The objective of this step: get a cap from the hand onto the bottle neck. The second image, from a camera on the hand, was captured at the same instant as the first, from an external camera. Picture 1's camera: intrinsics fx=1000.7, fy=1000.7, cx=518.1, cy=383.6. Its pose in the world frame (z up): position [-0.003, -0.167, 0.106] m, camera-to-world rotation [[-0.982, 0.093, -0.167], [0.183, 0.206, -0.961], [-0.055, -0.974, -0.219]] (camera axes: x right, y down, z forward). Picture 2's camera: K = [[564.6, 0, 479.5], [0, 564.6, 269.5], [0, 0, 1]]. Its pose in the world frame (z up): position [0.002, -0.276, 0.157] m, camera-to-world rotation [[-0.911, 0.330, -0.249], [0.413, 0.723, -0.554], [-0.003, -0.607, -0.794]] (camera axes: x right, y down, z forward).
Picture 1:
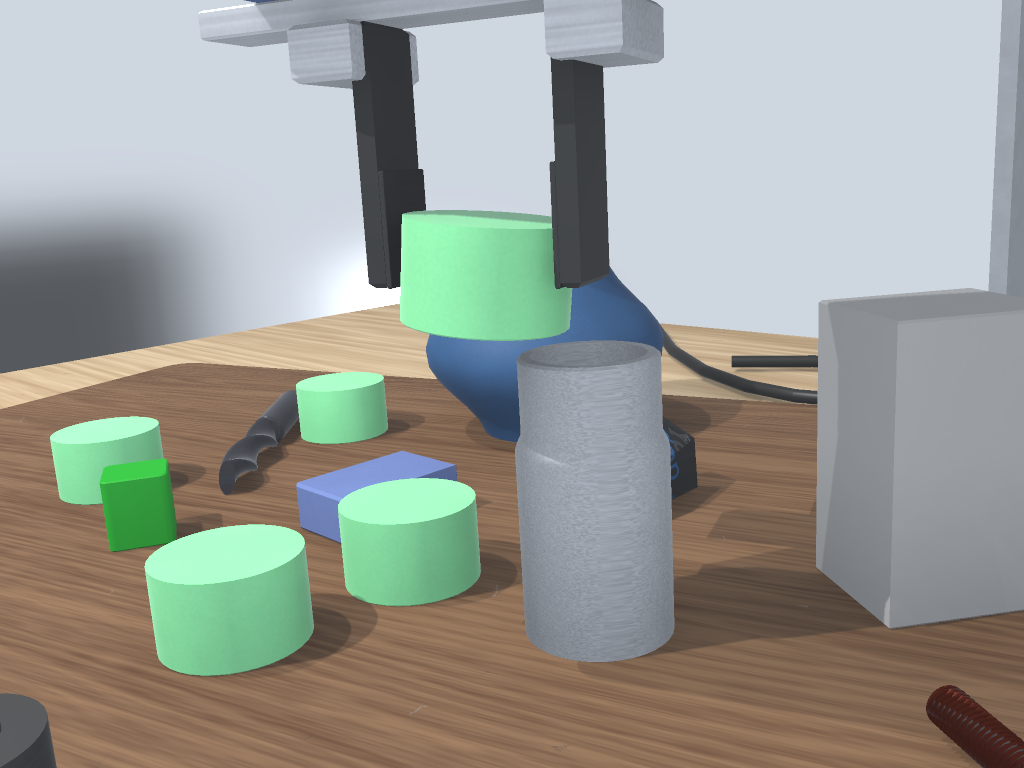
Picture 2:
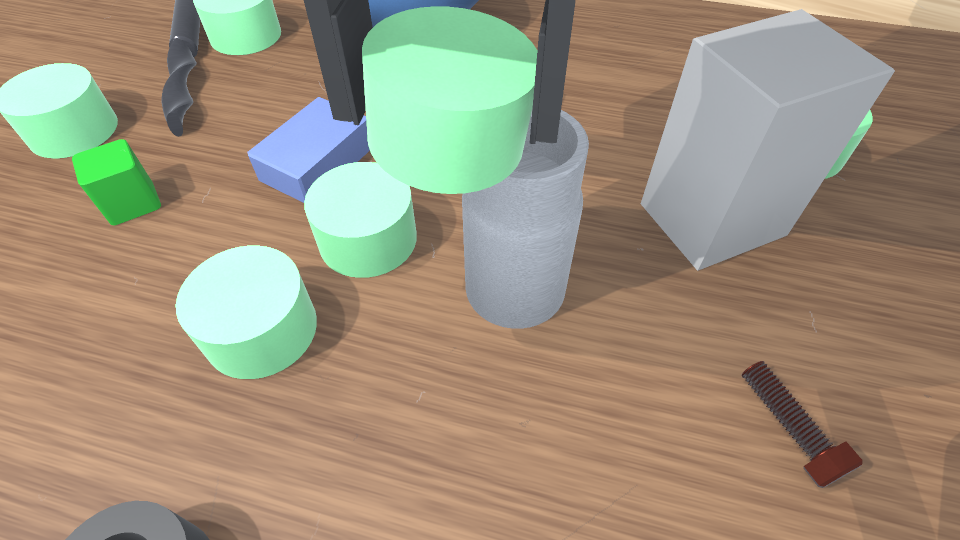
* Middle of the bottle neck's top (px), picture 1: (588, 353)
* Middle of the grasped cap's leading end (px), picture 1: (485, 322)
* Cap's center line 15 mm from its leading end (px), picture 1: (488, 250)
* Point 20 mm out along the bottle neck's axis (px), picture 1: (584, 260)
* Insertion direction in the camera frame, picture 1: [0.06, 0.97, 0.22]
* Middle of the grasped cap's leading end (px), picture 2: (446, 138)
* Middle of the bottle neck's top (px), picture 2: (527, 137)
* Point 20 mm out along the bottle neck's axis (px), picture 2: (532, 67)
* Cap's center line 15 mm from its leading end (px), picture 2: (450, 82)
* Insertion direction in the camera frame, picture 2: [0.00, 0.61, 0.79]
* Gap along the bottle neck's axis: 8.9 mm
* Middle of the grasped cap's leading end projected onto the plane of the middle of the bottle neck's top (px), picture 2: (448, 167)
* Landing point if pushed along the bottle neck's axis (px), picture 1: (487, 364)
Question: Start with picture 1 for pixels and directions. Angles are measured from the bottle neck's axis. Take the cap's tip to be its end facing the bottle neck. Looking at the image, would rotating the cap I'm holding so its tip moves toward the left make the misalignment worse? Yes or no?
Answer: Yes
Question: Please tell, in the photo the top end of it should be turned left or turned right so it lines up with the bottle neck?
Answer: left
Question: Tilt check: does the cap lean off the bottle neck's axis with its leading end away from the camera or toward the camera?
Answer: Away
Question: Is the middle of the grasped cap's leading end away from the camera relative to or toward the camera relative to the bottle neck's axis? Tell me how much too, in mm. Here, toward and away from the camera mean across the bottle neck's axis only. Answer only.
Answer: 6.2 mm toward
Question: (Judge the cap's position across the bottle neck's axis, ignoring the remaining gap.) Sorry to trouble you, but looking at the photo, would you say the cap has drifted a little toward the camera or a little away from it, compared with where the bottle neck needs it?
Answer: toward
